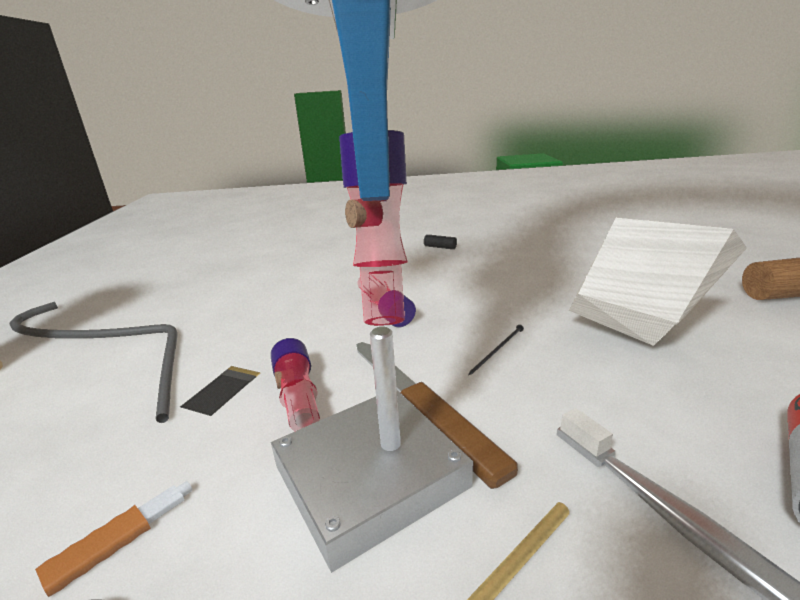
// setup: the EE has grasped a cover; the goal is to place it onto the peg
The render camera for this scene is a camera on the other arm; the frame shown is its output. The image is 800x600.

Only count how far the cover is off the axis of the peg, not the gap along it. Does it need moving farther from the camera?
Yes.

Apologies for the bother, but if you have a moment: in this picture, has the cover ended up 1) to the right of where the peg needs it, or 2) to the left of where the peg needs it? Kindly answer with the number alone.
1

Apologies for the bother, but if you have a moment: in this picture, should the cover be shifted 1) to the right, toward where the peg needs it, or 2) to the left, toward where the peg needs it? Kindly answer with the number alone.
2

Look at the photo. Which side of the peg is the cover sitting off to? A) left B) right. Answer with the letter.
B

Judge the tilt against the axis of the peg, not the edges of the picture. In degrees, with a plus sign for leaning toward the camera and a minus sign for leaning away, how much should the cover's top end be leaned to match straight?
+14.6°
